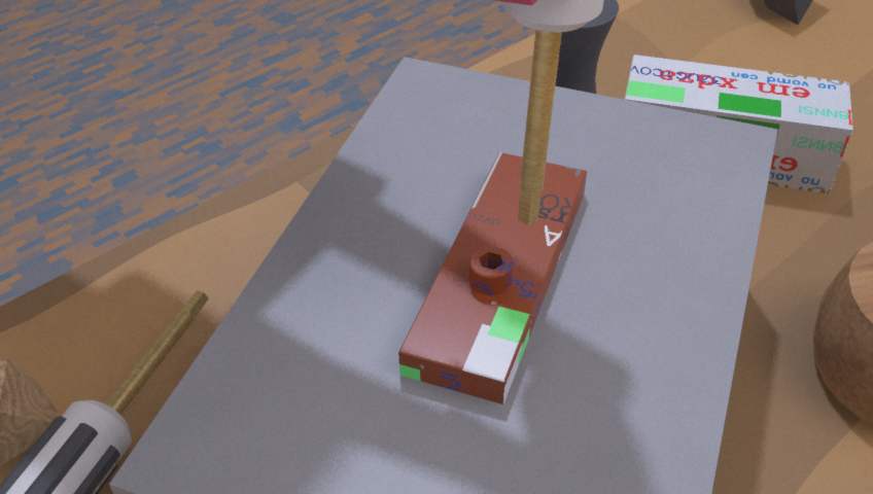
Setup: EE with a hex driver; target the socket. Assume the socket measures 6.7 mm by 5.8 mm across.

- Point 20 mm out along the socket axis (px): [493, 203]
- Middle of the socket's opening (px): [491, 260]
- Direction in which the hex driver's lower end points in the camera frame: [-0.03, 0.79, 0.62]
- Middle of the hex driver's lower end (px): [527, 219]

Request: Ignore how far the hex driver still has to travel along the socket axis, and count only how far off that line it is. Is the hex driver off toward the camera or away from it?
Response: away

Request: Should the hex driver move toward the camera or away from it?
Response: toward

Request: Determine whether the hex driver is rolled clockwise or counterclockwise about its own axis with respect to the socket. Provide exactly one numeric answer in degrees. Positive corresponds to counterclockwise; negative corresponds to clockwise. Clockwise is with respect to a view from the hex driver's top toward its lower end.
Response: -12

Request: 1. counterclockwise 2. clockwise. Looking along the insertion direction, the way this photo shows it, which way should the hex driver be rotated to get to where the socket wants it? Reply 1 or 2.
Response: 1

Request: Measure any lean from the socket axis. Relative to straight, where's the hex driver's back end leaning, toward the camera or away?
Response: It's leaning away from the camera.

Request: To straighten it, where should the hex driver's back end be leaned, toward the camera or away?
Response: It should be leaned toward the camera.
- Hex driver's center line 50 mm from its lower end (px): [547, 41]
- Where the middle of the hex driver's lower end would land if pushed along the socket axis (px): [525, 243]
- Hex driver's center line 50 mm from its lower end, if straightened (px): [539, 53]
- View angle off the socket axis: 45°
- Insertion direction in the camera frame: [0.01, 0.71, 0.70]

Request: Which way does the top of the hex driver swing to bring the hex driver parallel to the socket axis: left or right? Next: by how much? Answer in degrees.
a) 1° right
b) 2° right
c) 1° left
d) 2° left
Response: d

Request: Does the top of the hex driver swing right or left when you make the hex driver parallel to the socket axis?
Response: Left
